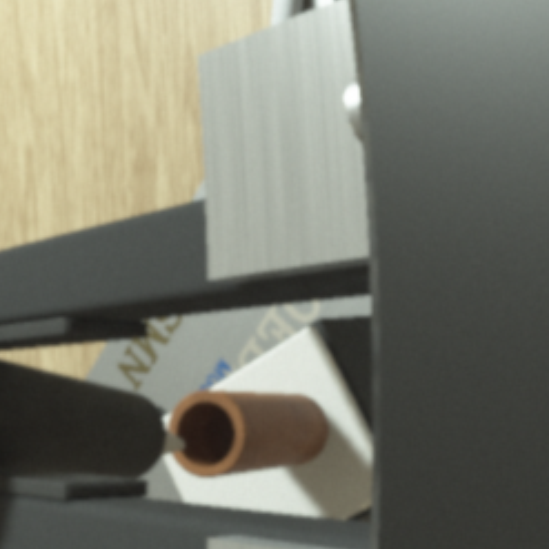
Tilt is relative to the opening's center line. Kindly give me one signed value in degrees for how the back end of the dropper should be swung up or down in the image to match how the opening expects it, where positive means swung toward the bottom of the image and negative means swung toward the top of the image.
+6°

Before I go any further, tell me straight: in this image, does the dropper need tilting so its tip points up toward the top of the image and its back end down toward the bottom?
Yes

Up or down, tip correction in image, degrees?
Up 6°

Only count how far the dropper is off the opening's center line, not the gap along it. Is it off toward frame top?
No

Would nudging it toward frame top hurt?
No

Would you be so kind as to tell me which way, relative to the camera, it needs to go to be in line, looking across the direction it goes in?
Away from the camera

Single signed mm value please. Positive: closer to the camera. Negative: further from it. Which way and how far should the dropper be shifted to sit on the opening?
-5

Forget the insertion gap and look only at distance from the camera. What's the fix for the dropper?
Move it away from the camera.
